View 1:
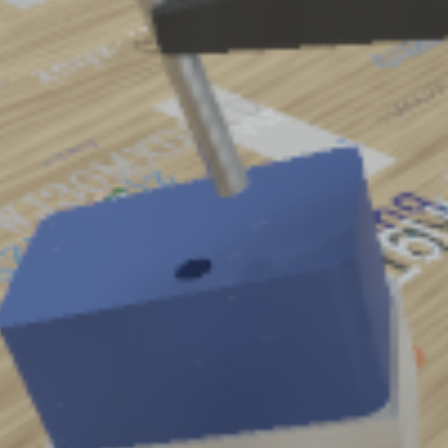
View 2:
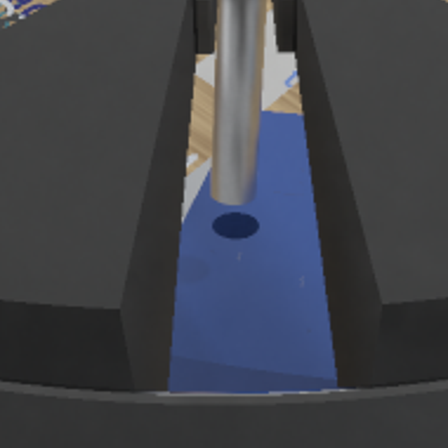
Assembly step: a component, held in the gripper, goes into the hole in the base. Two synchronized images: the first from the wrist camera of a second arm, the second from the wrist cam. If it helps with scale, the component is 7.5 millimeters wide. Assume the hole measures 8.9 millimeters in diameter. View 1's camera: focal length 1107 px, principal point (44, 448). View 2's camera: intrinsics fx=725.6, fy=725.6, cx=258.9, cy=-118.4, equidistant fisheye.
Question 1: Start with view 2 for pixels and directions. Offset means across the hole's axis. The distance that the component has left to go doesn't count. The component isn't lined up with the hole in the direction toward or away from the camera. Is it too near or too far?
Too near
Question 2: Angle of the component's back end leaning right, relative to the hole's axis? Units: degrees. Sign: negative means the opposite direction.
2.0
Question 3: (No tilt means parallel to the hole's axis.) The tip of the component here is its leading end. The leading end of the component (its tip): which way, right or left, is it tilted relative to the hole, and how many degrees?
Left, 2.0°
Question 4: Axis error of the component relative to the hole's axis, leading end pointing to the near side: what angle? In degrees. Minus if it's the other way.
5.3
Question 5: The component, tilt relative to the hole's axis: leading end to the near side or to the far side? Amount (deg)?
5.3° to the near side
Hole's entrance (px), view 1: (192, 269)
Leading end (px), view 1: (232, 187)
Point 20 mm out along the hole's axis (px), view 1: (167, 192)
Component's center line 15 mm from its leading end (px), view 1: (207, 126)
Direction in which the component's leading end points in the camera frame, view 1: [0.43, 0.74, 0.51]
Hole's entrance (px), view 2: (235, 225)
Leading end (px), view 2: (233, 194)
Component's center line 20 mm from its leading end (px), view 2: (238, 81)
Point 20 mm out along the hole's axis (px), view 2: (236, 136)
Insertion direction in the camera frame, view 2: [-0.02, 0.99, 0.16]
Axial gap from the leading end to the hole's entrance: 16.5 mm
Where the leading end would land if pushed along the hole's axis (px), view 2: (233, 269)
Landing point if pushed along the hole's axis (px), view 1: (251, 252)
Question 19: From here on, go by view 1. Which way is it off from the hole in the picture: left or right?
Right
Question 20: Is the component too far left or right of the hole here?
right
